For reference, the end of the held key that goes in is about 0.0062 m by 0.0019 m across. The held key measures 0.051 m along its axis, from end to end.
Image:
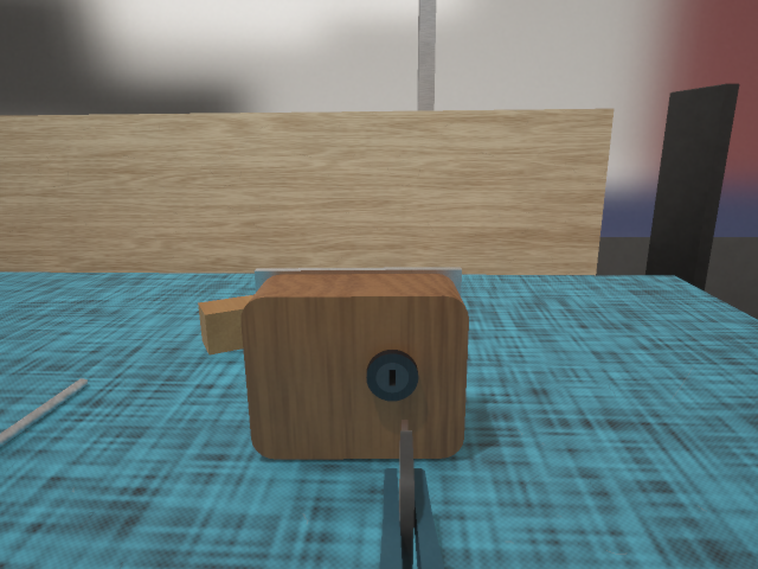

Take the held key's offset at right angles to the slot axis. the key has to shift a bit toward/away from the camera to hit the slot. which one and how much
away, 0.9 mm

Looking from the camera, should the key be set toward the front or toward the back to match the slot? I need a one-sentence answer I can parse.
It should be set toward the back.

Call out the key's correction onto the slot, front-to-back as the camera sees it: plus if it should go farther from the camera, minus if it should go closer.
+0.9 mm

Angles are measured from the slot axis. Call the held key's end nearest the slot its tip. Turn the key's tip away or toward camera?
toward

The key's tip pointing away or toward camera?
away

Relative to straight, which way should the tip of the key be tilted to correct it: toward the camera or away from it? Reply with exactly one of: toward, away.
toward

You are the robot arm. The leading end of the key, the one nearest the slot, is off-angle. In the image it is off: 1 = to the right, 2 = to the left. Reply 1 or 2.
1

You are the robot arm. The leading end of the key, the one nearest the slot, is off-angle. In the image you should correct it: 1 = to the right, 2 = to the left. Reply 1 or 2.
2

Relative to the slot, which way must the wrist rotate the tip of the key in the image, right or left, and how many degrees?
Left, 1.7 degrees

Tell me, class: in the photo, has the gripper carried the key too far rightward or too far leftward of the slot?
It has carried it too far rightward.

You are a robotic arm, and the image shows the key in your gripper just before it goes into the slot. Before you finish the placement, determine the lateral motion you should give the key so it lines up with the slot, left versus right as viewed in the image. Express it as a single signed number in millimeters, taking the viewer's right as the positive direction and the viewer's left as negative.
-3.1 mm

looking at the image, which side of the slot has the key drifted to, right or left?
right
